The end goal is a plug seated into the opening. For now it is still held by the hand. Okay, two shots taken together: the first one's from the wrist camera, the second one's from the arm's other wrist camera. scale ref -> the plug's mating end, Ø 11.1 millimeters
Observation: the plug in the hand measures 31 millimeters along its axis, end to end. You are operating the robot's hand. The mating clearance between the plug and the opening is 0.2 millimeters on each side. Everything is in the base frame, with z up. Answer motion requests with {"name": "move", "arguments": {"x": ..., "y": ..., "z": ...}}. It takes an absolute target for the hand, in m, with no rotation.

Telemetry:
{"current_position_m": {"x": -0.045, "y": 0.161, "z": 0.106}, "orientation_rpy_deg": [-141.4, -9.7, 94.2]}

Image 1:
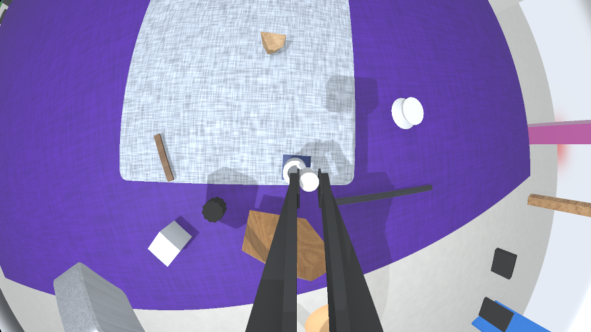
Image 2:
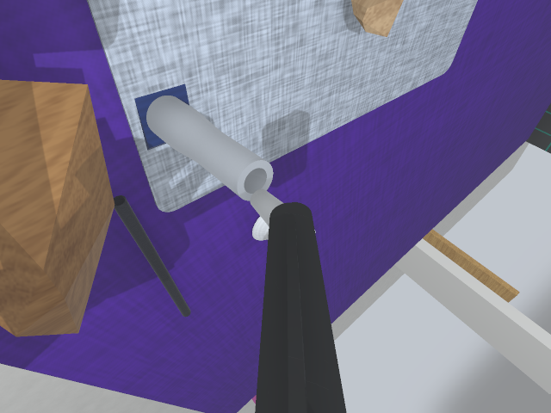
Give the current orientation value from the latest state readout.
[-141.4, -9.7, 94.2]
